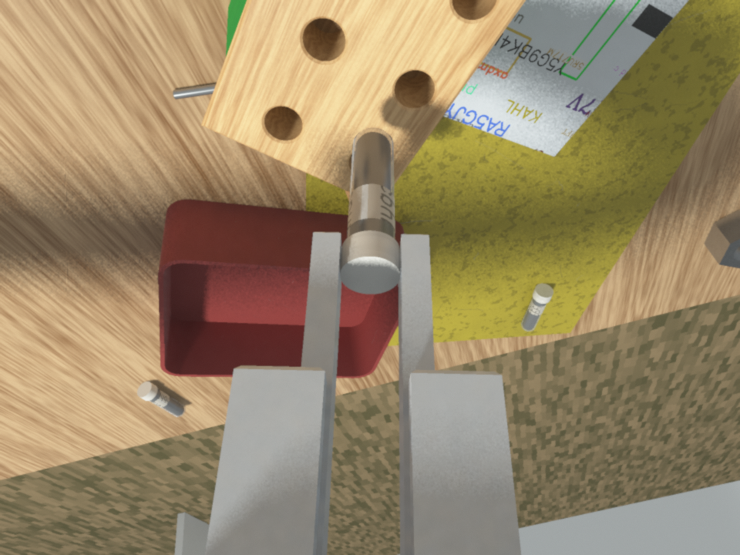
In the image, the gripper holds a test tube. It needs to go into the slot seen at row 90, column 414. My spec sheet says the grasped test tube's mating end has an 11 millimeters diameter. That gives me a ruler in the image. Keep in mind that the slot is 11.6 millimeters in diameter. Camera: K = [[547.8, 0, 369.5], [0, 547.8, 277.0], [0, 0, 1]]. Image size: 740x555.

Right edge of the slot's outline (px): (434, 89)
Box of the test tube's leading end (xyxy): [355, 127, 391, 157]
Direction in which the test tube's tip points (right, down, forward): [0.02, -0.78, 0.62]
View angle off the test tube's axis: 38°
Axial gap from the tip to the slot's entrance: 17.8 mm
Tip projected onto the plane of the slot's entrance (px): (374, 110)
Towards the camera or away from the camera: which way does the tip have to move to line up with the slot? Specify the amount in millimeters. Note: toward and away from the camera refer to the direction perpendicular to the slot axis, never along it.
5.5 mm towards
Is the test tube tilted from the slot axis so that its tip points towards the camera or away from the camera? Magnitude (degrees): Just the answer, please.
6° towards
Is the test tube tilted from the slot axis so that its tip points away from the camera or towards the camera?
Towards
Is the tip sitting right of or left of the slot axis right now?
Left
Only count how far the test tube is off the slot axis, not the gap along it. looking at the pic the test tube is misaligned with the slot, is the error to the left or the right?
to the left
